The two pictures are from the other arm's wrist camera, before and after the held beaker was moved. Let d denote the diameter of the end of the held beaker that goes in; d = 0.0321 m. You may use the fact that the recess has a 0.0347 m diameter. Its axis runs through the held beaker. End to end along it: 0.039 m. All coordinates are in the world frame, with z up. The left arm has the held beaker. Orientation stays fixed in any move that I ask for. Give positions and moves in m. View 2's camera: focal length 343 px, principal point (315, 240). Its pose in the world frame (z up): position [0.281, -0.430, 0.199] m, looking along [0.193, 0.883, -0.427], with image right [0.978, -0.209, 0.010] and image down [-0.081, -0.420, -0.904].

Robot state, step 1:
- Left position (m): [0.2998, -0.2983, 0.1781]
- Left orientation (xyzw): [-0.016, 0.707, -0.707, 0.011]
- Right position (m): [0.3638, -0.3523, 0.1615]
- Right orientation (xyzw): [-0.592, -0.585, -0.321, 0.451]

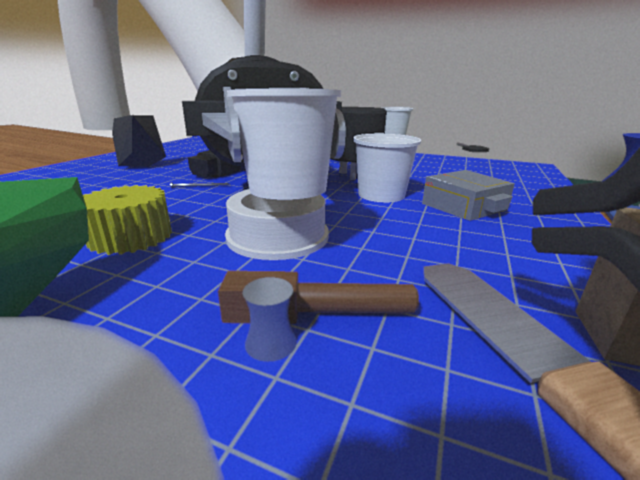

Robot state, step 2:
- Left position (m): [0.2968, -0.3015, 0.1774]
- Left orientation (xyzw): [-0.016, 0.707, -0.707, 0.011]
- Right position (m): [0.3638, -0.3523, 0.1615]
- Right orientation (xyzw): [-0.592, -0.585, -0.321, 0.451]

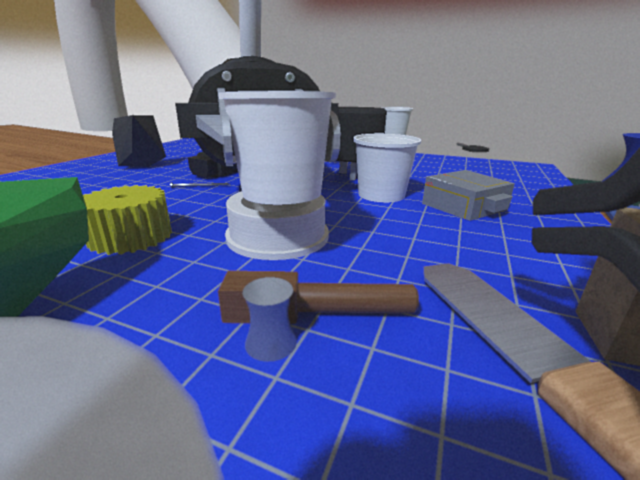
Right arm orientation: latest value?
[-0.592, -0.585, -0.321, 0.451]
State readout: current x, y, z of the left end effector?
[0.2968, -0.3015, 0.1774]
